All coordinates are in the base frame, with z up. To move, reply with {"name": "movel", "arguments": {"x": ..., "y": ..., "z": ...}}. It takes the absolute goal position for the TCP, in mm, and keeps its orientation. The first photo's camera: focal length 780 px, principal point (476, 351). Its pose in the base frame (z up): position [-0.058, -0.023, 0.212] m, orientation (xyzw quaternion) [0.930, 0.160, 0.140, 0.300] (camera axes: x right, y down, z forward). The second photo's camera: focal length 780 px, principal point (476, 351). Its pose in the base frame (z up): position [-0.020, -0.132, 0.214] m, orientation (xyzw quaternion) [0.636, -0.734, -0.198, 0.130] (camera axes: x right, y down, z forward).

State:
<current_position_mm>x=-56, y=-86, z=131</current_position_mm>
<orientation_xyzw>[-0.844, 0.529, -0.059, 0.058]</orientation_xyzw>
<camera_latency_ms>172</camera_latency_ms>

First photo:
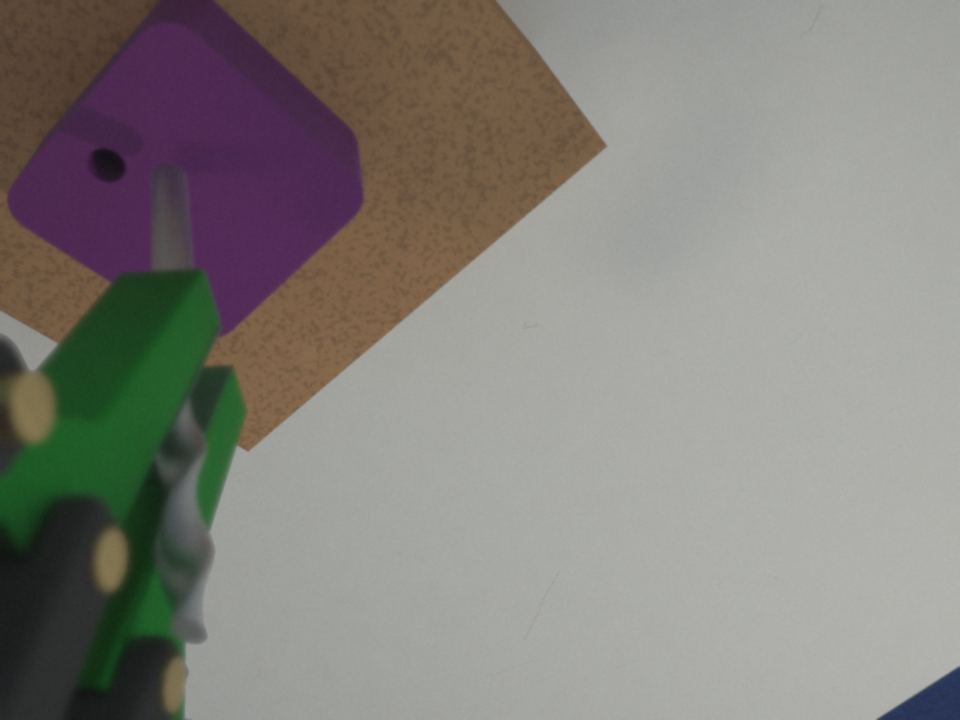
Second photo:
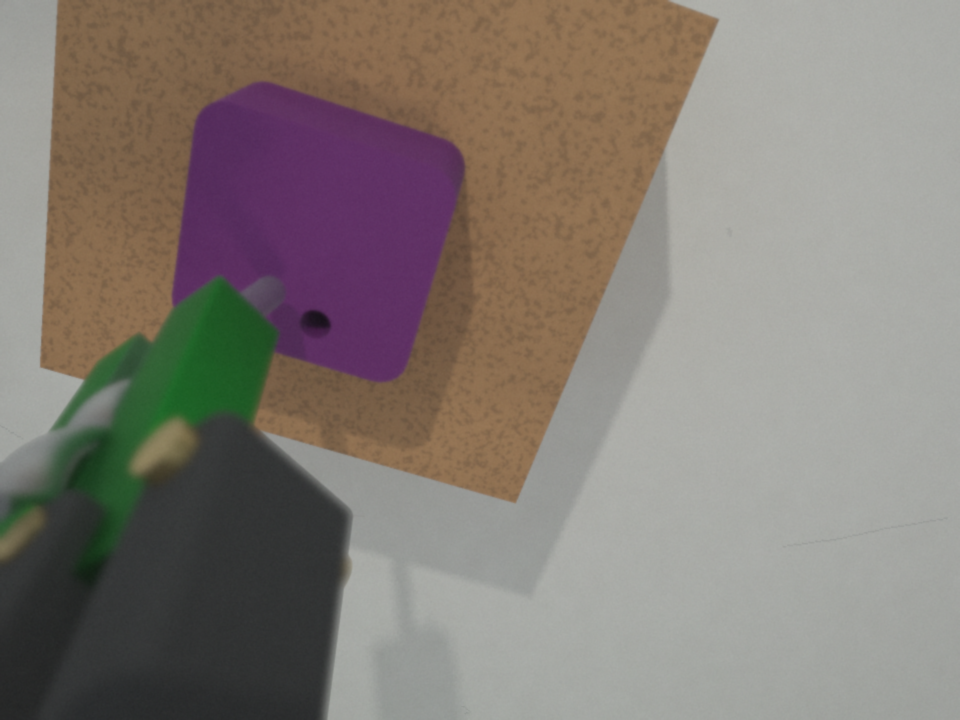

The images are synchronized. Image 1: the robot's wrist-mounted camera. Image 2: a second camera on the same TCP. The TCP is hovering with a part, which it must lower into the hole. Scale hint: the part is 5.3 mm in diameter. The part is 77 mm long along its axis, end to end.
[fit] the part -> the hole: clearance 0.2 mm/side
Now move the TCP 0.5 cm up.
{"name": "movel", "arguments": {"x": -56, "y": -86, "z": 136}}
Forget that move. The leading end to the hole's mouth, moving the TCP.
{"name": "movel", "arguments": {"x": -65, "y": -90, "z": 126}}
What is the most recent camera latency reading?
172 ms
